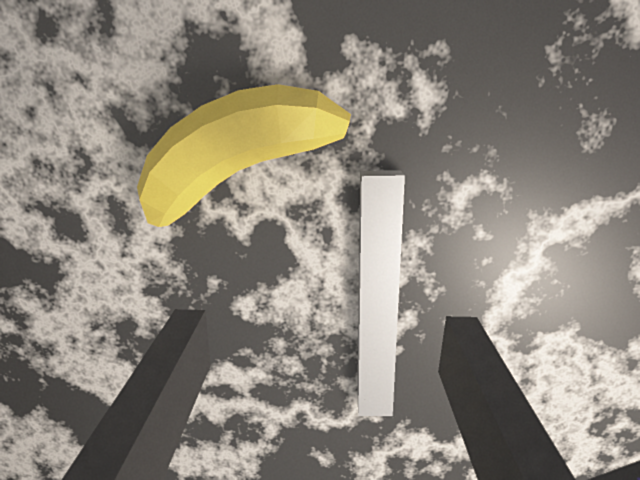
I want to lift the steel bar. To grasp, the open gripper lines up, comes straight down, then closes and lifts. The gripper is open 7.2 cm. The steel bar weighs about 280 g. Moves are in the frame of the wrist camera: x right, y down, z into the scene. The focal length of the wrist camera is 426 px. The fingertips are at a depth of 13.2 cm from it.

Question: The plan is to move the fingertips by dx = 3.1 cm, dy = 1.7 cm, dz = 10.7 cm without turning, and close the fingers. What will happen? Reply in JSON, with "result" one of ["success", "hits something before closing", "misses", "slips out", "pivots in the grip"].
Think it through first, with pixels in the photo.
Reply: Open fingertips: [313, 323] and [441, 326]
Their height above the table: 0.8 cm
Way in: clear.
The fingers overlap it by 0.5 cm from their tips.
Width at the pads: 2.0 cm
Once gripped, the pads press on it head-on.
Weight: about 280 g
Center of mass: [377, 303], 1.2 cm horizontally from the middle of where it's gripped
The pads can hold that.
Answer: {"result": "success"}

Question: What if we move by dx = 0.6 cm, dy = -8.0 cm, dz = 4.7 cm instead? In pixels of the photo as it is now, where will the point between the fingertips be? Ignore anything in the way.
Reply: [336, 124]

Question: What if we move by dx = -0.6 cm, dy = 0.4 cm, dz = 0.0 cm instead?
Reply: [305, 352]

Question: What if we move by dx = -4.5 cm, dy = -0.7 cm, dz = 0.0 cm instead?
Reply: [179, 317]

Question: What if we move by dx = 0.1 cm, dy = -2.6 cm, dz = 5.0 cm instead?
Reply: [326, 251]
